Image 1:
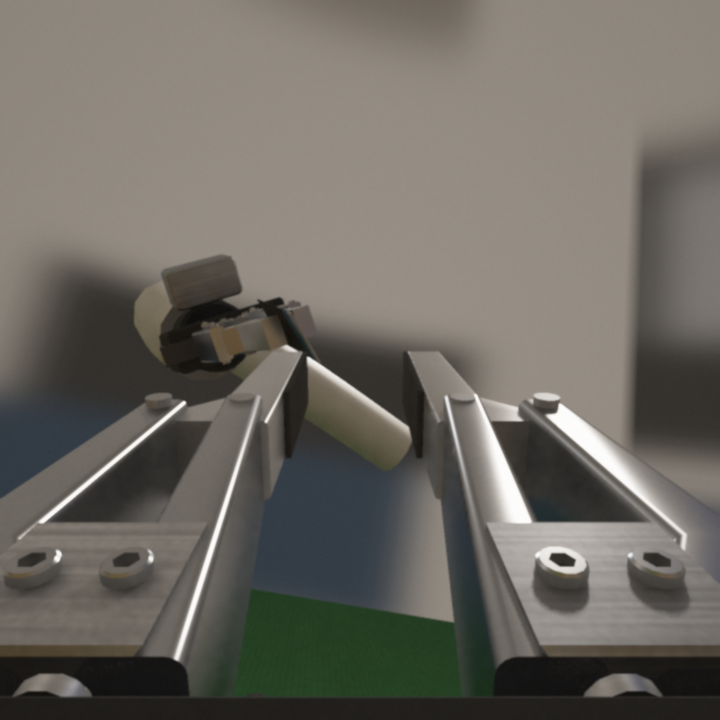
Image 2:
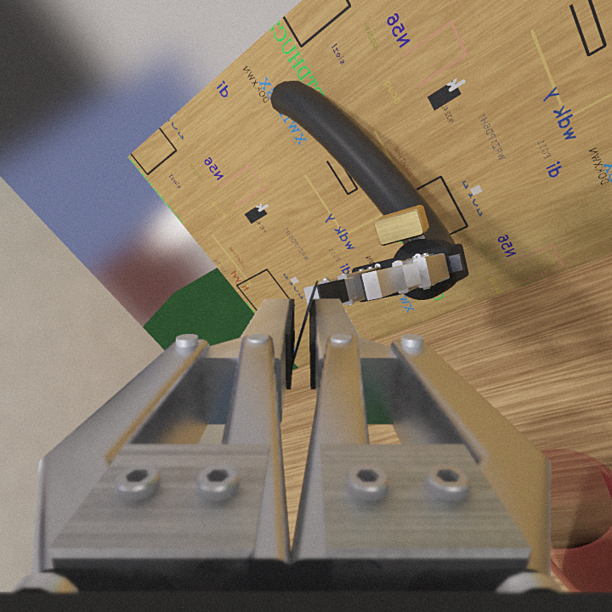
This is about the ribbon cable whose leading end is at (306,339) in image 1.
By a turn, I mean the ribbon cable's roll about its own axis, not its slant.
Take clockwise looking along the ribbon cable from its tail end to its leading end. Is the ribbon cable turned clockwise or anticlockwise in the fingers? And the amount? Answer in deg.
clockwise, 17°

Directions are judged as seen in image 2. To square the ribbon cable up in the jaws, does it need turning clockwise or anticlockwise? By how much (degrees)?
anticlockwise, 17°

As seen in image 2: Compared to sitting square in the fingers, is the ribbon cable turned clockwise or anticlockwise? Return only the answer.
clockwise
